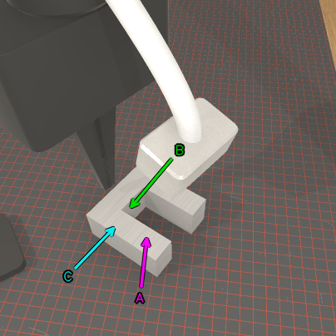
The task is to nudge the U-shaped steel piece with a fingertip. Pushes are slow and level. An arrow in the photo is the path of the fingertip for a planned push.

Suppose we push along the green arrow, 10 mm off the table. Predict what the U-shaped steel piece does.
It slides, and turns counterclockwise by about 25° (seen from above).
